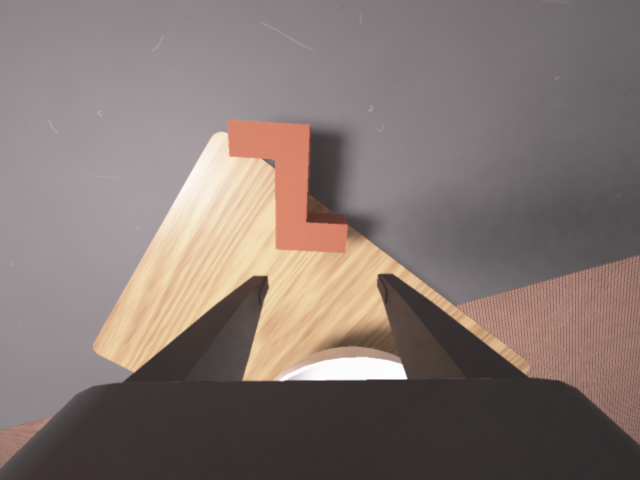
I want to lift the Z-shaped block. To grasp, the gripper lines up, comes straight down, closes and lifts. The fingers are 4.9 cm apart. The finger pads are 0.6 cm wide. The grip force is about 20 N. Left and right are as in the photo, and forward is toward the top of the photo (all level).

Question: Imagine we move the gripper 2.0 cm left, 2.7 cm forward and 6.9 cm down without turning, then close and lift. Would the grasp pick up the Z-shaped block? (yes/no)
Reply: yes
